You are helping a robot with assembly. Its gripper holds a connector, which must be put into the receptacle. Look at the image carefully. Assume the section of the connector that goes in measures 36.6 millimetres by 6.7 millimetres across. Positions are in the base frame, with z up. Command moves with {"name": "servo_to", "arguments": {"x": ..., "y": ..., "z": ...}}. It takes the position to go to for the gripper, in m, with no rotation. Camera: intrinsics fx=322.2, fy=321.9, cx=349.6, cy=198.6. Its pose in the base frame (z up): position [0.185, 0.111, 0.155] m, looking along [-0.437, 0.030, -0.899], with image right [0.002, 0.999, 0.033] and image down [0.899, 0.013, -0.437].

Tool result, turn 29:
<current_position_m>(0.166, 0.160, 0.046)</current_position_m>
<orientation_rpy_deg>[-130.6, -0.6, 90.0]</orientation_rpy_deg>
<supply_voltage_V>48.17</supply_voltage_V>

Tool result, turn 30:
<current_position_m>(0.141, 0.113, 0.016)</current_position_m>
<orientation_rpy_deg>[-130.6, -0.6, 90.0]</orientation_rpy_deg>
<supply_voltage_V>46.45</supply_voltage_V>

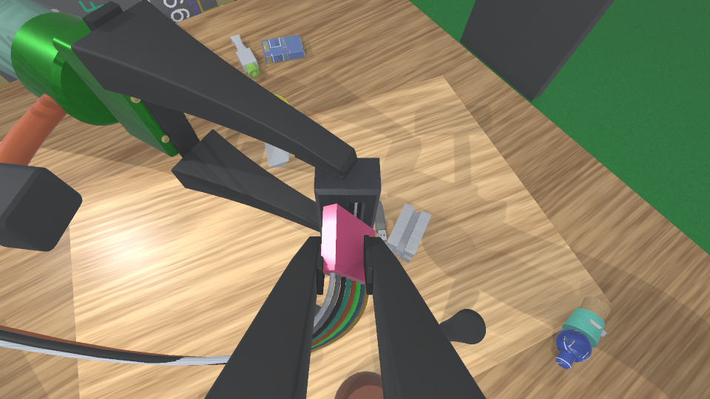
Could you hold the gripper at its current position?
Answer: {"name": "servo_to", "arguments": {"x": 0.141, "y": 0.113, "z": 0.016}}
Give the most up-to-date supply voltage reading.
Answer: 46.45 V
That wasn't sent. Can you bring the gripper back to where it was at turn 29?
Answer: {"name": "servo_to", "arguments": {"x": 0.166, "y": 0.160, "z": 0.046}}
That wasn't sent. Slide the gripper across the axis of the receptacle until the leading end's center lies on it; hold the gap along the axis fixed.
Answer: {"name": "servo_to", "arguments": {"x": 0.141, "y": 0.115, "z": 0.008}}
